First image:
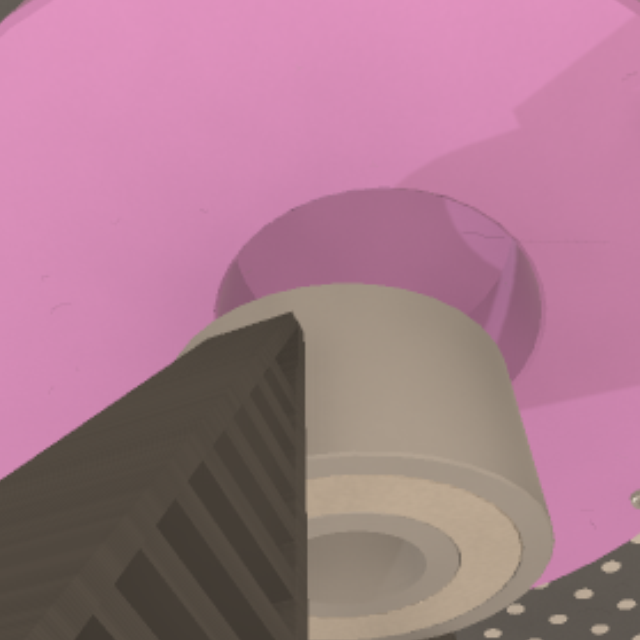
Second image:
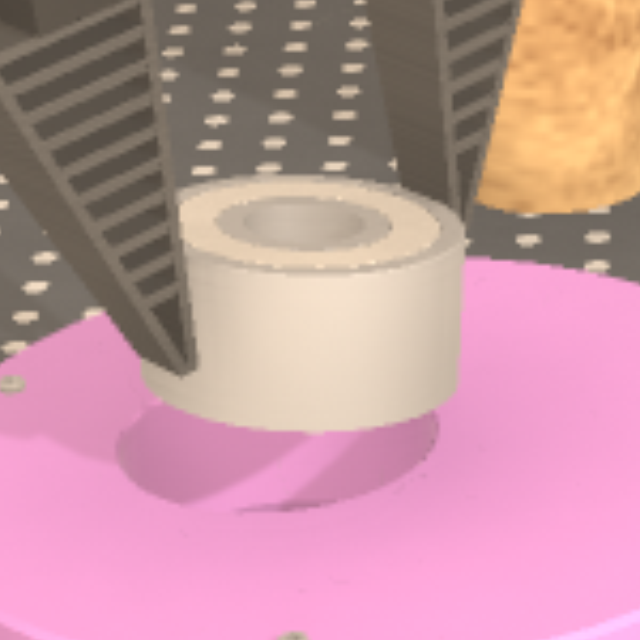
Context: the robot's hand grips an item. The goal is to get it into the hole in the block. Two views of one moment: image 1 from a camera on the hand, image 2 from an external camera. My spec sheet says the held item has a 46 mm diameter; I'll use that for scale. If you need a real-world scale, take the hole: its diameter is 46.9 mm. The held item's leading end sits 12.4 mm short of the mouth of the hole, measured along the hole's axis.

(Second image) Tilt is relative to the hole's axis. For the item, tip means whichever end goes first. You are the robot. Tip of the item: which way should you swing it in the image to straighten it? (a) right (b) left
a
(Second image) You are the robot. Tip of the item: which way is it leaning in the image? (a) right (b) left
b
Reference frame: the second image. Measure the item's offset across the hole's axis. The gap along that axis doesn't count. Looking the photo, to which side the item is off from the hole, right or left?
Right
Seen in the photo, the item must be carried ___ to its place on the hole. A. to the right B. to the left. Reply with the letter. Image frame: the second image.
B
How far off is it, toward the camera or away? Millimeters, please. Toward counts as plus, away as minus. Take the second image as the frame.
+5 mm
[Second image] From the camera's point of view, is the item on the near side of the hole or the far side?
The near side.
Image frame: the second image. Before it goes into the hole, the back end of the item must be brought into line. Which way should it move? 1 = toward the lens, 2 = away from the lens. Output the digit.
1
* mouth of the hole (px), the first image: (378, 331)
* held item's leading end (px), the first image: (336, 406)
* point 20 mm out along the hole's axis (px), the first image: (386, 435)
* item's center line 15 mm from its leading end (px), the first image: (344, 506)
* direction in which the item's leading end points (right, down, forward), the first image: [-0.04, -0.68, 0.74]
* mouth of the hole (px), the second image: (277, 436)
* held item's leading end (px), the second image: (300, 374)
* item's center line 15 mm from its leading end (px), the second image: (302, 276)
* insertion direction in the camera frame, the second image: [0.06, 0.87, 0.48]
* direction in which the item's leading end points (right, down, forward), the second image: [-0.04, 0.92, 0.40]
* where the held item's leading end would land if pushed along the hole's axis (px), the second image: (306, 450)
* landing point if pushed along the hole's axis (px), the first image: (336, 345)
